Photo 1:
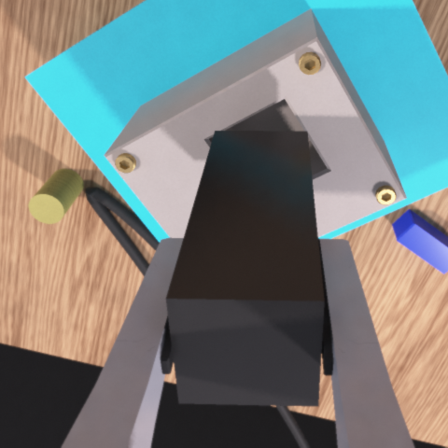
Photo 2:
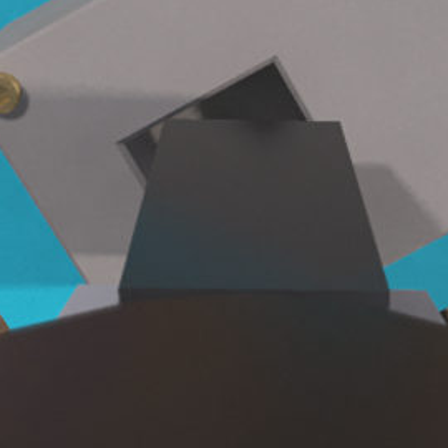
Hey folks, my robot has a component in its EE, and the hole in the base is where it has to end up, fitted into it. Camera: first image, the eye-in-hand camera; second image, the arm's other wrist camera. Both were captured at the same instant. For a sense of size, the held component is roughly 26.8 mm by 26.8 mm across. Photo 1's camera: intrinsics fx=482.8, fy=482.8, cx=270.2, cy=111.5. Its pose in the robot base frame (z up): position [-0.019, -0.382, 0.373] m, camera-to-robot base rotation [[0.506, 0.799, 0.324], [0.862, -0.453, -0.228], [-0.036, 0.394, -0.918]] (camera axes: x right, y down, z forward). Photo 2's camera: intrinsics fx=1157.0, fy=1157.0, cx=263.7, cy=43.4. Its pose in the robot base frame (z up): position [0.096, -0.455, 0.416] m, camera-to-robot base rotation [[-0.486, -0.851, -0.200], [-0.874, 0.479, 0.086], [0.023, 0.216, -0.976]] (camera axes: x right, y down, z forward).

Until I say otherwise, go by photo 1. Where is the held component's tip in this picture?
[261, 170]

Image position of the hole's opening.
[268, 155]

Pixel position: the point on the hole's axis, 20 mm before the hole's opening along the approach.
[265, 188]

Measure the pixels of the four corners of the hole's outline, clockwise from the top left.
[208, 140], [284, 99], [327, 169], [253, 205]

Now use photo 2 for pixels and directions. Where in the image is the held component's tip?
[250, 203]

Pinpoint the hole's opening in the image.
[240, 176]

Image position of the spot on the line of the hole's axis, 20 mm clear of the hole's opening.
[241, 220]

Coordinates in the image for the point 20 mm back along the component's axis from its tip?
[251, 251]

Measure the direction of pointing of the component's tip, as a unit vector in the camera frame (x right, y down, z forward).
[-0.01, -0.20, 0.98]

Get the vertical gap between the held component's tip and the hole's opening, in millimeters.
11

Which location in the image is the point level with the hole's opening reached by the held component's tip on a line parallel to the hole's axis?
[250, 180]

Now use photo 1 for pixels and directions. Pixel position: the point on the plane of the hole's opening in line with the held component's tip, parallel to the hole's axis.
[263, 153]

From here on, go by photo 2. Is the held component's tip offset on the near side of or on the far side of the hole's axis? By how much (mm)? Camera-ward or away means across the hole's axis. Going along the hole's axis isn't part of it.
1 mm to the far side

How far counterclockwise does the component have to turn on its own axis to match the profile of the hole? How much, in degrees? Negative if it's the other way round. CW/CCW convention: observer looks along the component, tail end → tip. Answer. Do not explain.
30

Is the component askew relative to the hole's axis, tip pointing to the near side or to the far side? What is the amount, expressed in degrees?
1° to the far side

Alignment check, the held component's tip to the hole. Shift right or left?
Left

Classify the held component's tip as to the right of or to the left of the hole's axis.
Right

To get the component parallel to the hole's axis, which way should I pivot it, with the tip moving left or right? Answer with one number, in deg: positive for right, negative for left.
-1
